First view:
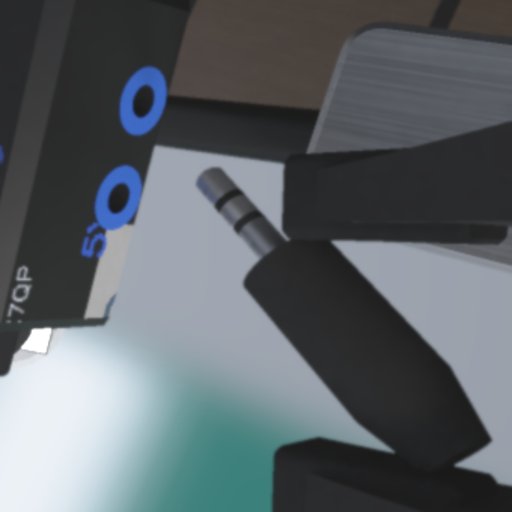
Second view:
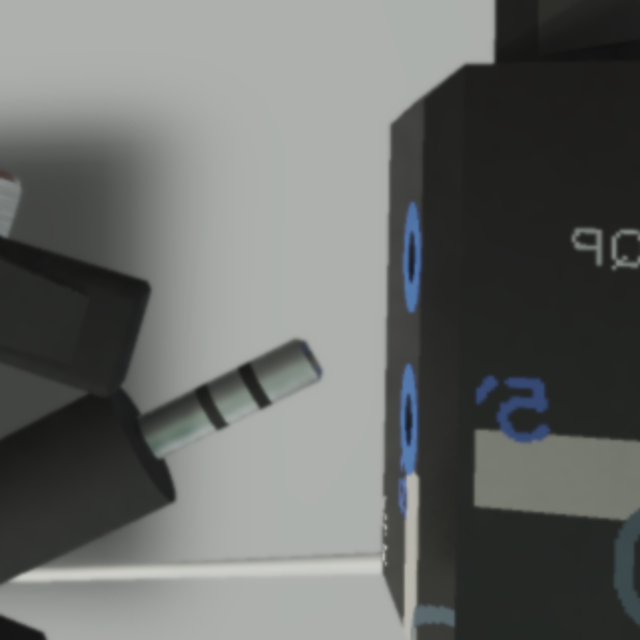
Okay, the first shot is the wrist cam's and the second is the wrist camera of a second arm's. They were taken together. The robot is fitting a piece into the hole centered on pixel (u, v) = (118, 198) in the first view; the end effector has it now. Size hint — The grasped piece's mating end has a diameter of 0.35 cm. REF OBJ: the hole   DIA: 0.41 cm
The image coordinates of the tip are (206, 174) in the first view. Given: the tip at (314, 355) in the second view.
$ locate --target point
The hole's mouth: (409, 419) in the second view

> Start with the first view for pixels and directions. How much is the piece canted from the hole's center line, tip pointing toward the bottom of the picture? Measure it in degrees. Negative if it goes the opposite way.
-31
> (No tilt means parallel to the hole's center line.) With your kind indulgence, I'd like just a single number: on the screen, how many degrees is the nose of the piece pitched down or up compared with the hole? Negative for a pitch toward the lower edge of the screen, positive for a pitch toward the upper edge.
+31°
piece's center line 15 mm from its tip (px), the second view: (131, 446)
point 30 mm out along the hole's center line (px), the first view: (369, 274)
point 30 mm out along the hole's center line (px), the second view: (16, 391)
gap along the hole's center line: 7 mm
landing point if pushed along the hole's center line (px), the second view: (421, 362)
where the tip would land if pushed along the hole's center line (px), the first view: (157, 162)
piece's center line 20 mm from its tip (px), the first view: (321, 303)
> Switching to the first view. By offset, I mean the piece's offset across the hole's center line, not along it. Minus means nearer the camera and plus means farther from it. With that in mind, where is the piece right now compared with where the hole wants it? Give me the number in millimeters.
+5 mm
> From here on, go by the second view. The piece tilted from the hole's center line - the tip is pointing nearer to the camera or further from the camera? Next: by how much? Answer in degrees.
6° nearer
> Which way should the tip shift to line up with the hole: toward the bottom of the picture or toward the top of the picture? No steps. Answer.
down
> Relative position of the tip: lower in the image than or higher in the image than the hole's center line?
higher
